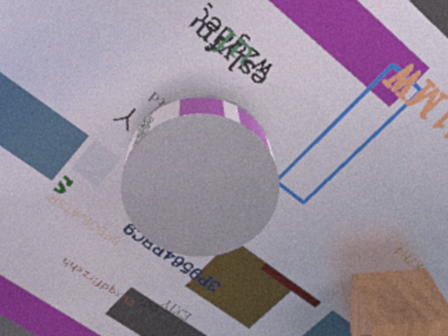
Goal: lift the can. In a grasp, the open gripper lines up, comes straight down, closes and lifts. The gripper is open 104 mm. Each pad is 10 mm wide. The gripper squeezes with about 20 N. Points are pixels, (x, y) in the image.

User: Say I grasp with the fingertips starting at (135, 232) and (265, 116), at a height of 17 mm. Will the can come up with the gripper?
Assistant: Yes
